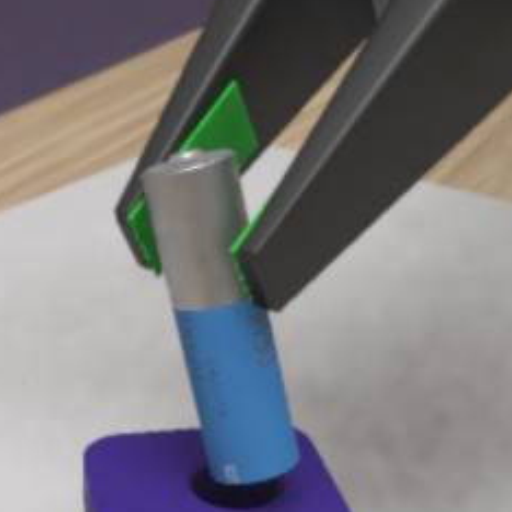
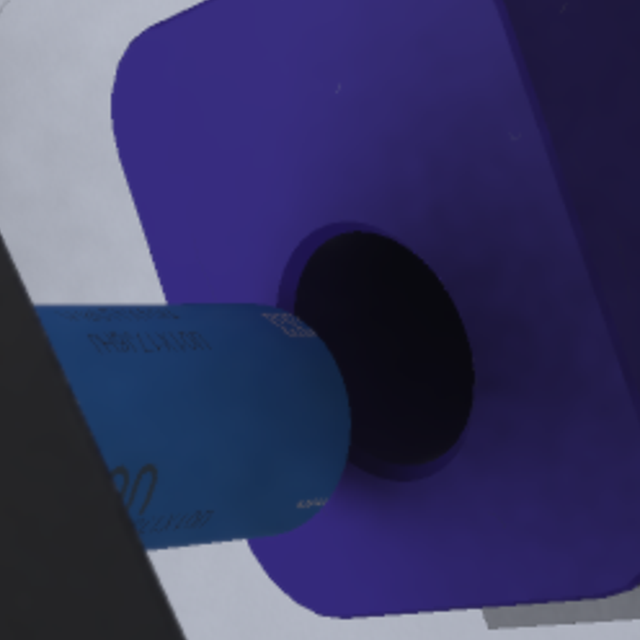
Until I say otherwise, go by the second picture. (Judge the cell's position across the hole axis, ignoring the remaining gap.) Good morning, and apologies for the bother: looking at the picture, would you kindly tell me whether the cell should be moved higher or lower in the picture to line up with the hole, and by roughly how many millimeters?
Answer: Higher, by 1.4 mm

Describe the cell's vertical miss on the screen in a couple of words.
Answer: Too far down

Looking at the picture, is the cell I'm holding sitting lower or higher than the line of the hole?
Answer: lower

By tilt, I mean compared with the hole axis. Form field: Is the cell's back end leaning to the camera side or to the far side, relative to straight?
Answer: The back end leans 15° to the camera side.

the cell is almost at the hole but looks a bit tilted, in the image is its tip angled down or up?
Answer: its tip is angled down.

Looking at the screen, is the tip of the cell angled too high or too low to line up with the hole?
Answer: Too low

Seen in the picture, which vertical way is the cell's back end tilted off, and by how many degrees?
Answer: Up, 10°

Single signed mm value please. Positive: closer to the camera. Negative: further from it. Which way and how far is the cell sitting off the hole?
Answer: -5.3
